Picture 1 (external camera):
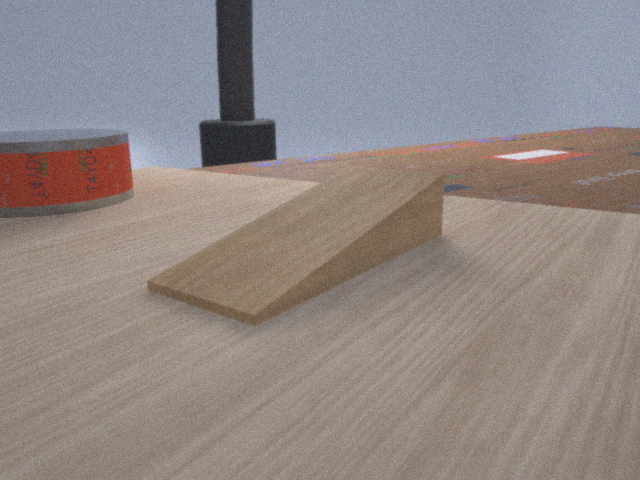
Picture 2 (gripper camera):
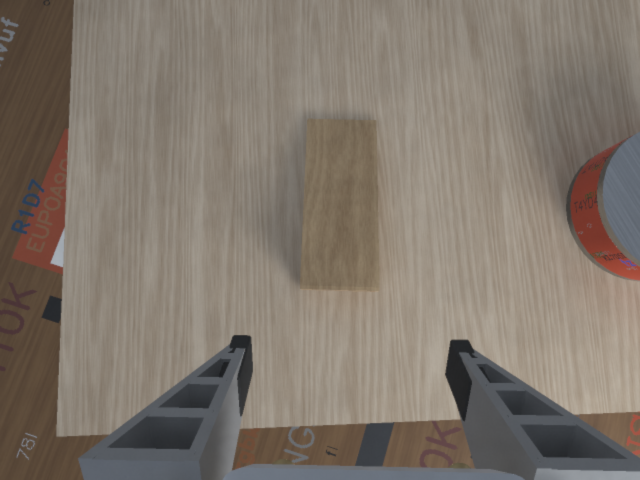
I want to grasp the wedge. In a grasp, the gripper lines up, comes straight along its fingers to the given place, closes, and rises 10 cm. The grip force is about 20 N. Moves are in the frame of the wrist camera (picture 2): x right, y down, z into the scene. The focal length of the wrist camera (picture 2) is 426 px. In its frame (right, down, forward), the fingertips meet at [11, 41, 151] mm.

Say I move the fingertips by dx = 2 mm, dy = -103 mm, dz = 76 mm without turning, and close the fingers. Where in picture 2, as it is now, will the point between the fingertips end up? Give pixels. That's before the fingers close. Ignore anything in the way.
[344, 123]

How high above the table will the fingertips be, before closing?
43 mm

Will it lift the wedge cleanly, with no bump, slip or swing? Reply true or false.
false
